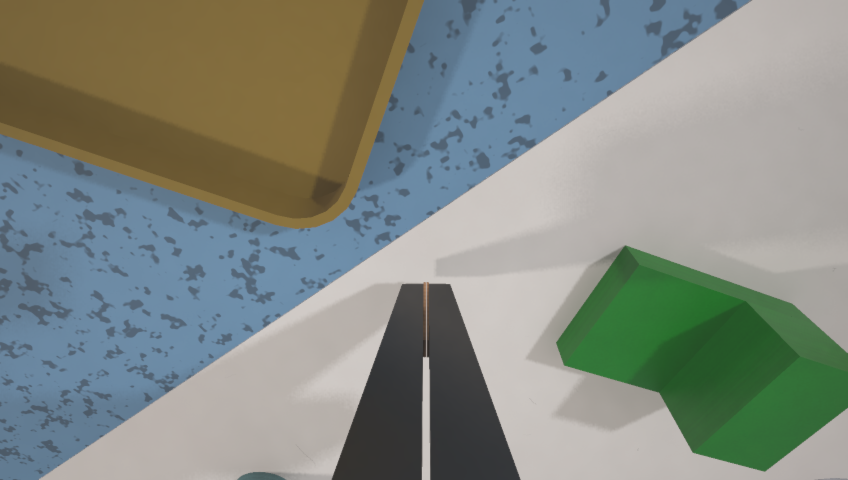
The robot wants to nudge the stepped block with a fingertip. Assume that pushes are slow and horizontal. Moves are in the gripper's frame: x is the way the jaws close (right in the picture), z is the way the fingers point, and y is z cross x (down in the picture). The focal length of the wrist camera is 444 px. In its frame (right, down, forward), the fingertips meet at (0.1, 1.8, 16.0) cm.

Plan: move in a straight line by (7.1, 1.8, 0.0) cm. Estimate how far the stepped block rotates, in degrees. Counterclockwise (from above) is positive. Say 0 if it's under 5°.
0
